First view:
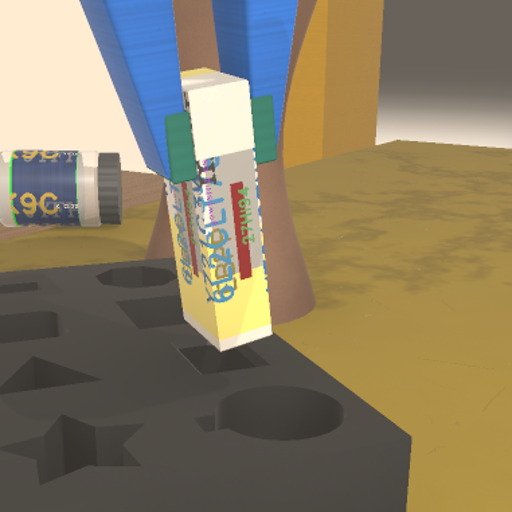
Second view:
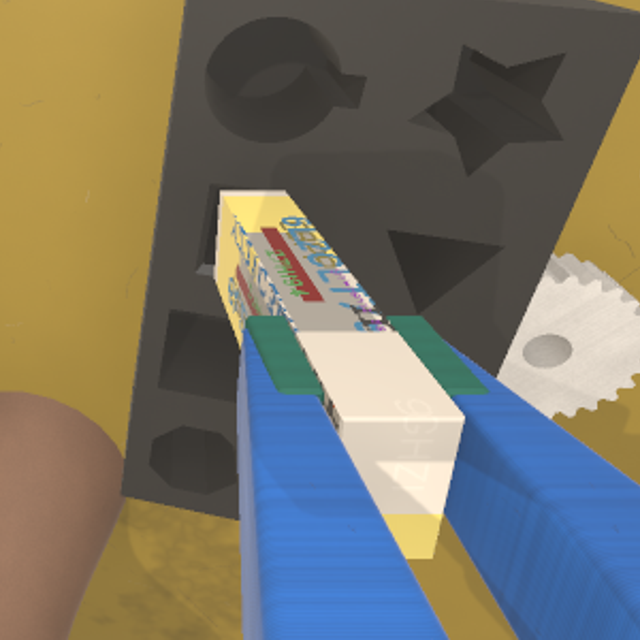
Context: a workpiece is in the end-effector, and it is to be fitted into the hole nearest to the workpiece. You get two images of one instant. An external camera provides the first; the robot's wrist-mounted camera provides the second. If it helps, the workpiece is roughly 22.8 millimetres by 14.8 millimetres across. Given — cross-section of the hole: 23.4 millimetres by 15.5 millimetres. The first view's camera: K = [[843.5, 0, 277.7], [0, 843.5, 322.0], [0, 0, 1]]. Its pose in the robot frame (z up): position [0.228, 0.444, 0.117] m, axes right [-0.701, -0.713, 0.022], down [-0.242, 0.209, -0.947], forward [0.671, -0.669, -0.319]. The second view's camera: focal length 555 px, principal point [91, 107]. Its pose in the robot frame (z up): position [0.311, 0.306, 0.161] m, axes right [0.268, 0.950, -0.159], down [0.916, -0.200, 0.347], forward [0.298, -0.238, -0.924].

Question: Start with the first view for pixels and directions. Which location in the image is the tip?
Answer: [227, 327]
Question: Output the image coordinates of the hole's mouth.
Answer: [217, 352]
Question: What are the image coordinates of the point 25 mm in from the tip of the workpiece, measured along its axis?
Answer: [216, 239]
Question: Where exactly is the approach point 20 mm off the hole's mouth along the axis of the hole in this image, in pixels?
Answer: [217, 282]
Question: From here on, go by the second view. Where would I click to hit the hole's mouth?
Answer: [240, 235]
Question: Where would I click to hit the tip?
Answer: [248, 234]
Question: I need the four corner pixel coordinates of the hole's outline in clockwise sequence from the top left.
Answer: [217, 190], [280, 199], [263, 277], [203, 268]
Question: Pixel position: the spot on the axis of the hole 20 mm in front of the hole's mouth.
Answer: [248, 285]
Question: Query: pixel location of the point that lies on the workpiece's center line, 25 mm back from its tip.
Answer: [283, 298]
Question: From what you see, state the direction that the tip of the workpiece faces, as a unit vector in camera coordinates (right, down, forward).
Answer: [0.00, -0.28, 0.96]
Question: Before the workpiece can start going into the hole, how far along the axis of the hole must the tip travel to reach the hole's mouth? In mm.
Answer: 9.3 mm
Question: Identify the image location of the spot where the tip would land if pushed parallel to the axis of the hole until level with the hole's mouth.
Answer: [244, 213]
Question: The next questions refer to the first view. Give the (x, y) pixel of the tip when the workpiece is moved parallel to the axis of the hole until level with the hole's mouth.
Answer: [227, 360]
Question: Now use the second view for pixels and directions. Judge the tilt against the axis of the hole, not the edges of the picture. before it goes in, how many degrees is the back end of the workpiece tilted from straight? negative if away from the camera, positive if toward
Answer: +2°
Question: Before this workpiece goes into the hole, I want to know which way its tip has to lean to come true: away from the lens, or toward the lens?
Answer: Toward the lens
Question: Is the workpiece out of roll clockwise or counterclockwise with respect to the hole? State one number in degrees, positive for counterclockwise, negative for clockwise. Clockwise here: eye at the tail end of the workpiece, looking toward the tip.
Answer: 5
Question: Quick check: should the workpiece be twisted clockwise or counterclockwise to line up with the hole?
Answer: clockwise
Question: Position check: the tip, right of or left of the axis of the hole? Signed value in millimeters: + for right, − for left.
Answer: 1.8
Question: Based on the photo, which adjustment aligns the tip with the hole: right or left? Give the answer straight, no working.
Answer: left
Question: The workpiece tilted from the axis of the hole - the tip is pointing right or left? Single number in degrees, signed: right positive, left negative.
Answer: -10
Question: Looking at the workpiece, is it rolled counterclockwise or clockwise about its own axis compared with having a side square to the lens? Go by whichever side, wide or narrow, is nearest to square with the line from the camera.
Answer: clockwise
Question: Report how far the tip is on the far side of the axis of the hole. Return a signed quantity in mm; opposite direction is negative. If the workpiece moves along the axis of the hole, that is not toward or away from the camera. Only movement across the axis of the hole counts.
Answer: -6.2
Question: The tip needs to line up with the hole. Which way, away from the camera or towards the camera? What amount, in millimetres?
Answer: 6.2 mm away
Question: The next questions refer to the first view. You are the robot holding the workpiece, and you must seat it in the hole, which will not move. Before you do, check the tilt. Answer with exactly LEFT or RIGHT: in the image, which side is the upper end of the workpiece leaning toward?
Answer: LEFT
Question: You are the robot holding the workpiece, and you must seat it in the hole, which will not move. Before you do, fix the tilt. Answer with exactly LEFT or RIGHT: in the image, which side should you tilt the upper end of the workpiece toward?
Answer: RIGHT
